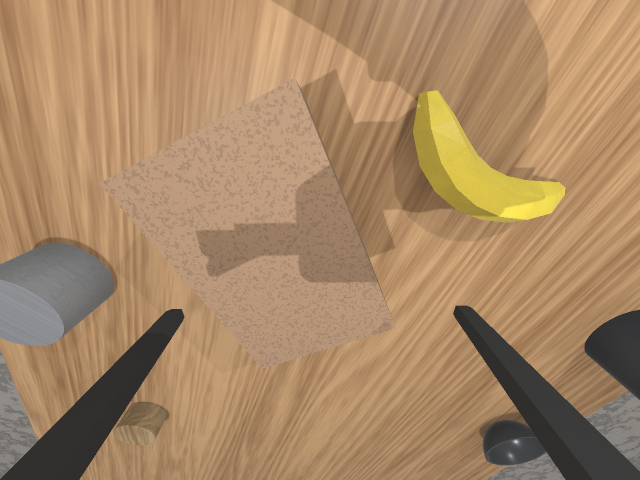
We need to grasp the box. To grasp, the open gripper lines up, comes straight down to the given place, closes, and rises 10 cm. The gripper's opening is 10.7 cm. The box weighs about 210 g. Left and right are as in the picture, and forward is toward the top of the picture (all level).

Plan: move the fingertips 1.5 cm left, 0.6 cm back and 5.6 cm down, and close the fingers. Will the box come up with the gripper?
Yes

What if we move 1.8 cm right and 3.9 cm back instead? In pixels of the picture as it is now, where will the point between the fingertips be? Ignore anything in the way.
[357, 373]

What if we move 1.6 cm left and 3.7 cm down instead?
[288, 260]
